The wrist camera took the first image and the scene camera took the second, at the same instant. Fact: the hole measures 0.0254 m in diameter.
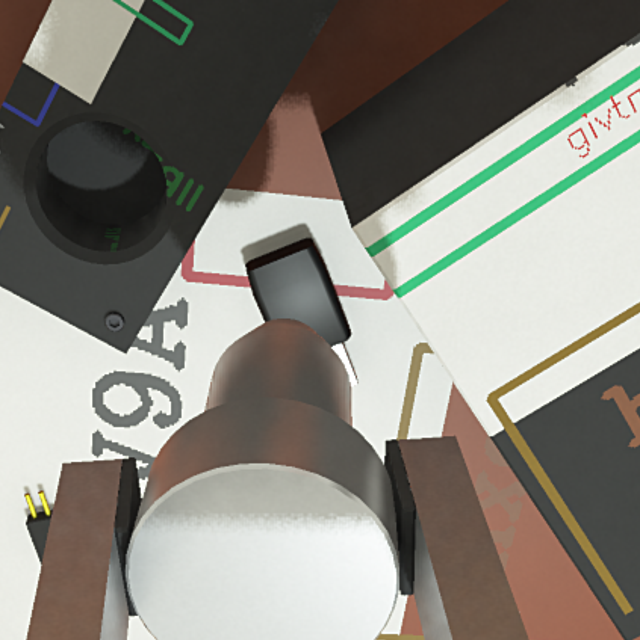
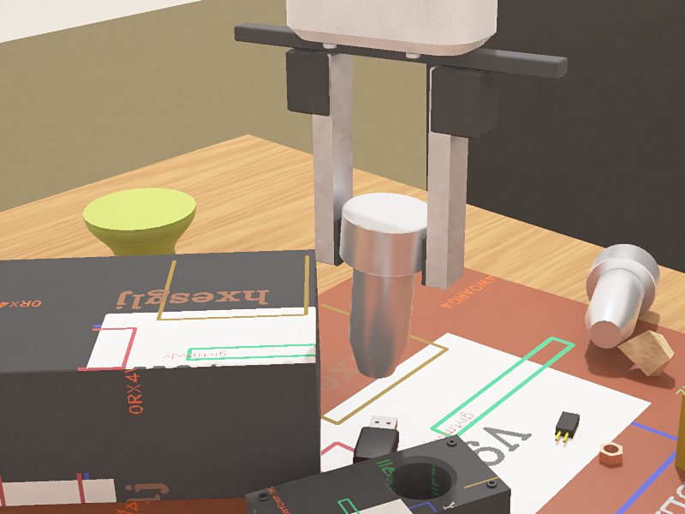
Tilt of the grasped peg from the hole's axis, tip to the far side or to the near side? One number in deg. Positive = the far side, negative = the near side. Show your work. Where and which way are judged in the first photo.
If it were straight, the grasped peg would be seen about 24° from end-on
It's seen about 25° from end-on
Its rear end leans 25 - 24 = 1° to the far side, so its tip points to the near side
=> -1
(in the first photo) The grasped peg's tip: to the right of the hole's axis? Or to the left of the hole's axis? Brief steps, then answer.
Tip at [284, 356], hole at [101, 191]
Gap along the axis ≈ 27.9 mm
Pushed straight in, it lands at [277, 301]
Its miss has a component of 181.6 px right
Scale that way ≈ 5.0 px/mm
Offset = 181.6 / 5.0 = 36.3 mm
=> Right
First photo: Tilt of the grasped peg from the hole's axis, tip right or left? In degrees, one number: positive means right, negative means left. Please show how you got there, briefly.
Tip at [284, 356]
50 mm back along its center line: [271, 497]
If it were straight, that would be at [302, 494]
The difference has a component of 30.8 px left
At about 6.63 px/mm, that's 30.8 / 6.63 = 4.6 mm
Its rear end leans asin(4.6 / 50) = 5° that way, so its tip points right
=> +5
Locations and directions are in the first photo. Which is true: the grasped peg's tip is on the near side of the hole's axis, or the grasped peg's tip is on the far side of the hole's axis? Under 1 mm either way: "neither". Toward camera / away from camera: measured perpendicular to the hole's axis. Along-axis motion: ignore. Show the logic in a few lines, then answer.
The first photo: tip at [284, 356], hole at [101, 191]
The second photo: tip at [376, 368], hole at [420, 477]
Let g be the gap along the axis, d the offset away from the first photo's camera, and s the offset to the right in the first photo
s ≈ 36.3 mm
In the first photo it looks 16.8 mm out along the axis: 0.29 g + 0.92 d - 0.26 s = 16.8
In the second photo it looks 44.2 mm out along the axis: 0.81 g + 0.47 d + 0.34 s = 44.2
Solving: g = 27.9 mm, d = 19.7 mm
=> Far side
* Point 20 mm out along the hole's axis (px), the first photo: [91, 223]
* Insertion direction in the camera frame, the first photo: [-0.08, -0.56, 0.83]
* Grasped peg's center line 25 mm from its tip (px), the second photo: [380, 316]
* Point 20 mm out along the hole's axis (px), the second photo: [420, 434]
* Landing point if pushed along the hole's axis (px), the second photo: [377, 425]
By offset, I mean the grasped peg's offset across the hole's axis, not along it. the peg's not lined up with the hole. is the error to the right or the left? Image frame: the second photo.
to the left
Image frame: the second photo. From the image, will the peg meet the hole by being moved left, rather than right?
No
